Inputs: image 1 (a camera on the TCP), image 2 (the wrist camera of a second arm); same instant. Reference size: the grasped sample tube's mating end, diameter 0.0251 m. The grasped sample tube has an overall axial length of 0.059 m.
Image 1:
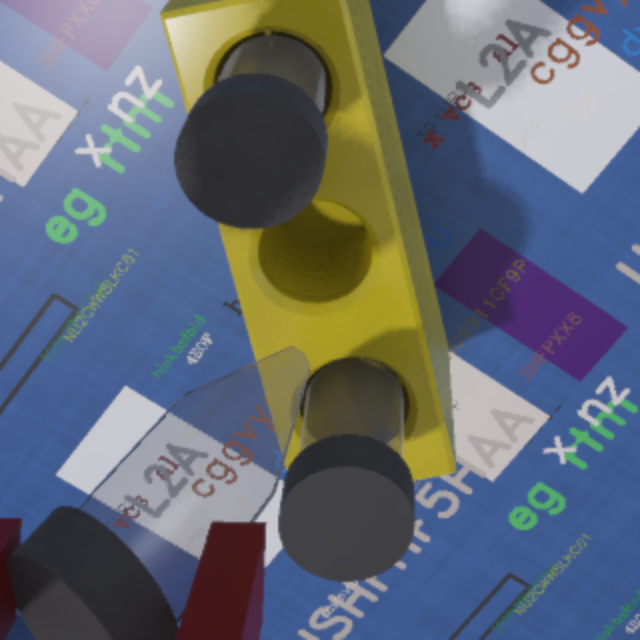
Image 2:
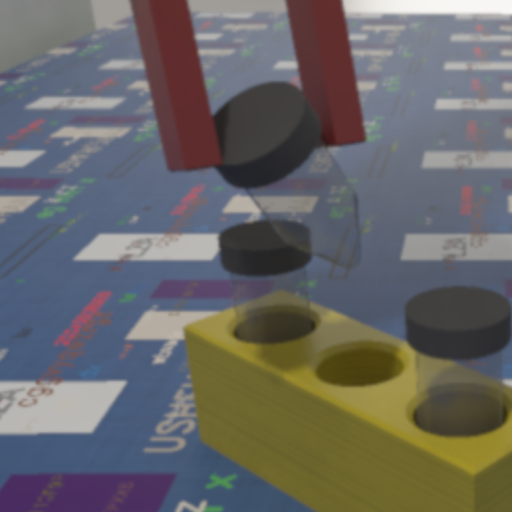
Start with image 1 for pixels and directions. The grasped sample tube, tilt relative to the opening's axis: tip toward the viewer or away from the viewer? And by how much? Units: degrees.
16 degrees toward

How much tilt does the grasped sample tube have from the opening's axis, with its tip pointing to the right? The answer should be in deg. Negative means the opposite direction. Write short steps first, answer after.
Tip at (298, 359)
50 mm back along its center line: (113, 580)
If it were straight, that would be at (263, 583)
The difference has a component of 153.9 px to the left
At about 6.24 px/mm, that's 153.9 / 6.24 = 24.7 mm
Its back end leans asin(24.7 / 50) = 30° that way, so its tip points to the right
Answer: 30

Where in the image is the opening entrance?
(314, 257)

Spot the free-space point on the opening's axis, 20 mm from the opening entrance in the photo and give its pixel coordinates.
(306, 310)

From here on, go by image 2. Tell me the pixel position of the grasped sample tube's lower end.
(352, 260)

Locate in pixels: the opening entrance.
(359, 362)

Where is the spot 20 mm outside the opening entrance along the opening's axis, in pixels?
(355, 306)

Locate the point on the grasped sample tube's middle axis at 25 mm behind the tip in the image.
(314, 207)

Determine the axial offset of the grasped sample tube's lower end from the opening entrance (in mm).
35.4

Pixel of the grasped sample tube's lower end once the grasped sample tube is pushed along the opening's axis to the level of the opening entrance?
(359, 362)

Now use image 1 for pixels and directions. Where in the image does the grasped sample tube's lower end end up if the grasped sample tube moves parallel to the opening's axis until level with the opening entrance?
(314, 257)
